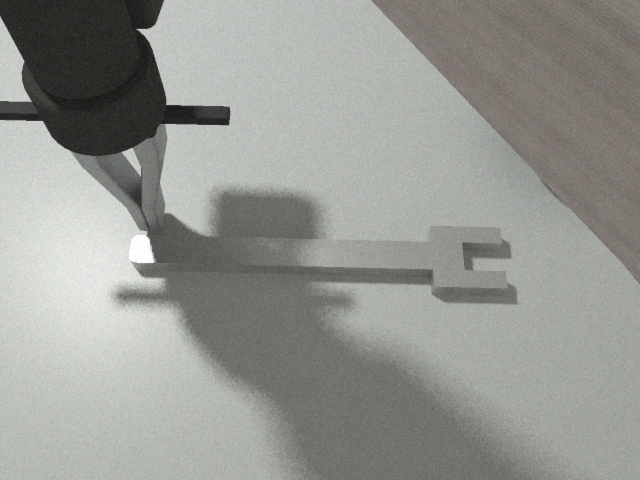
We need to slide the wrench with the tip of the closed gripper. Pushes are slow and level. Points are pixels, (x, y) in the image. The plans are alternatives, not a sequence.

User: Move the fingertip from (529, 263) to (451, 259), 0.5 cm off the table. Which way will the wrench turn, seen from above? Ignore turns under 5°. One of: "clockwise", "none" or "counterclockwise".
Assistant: none

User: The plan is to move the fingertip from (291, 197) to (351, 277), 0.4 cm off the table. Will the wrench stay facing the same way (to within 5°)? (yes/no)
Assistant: yes

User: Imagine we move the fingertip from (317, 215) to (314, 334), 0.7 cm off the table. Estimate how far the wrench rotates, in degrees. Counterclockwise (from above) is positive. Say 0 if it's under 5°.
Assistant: 31

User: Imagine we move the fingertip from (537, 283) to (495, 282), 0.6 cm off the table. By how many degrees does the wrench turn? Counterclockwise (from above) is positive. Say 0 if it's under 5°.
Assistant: 0

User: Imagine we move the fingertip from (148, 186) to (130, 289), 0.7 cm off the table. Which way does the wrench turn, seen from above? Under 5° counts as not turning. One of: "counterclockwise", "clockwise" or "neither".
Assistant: counterclockwise

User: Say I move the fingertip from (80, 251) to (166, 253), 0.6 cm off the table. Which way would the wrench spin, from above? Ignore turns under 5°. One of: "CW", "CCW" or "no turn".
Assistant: no turn
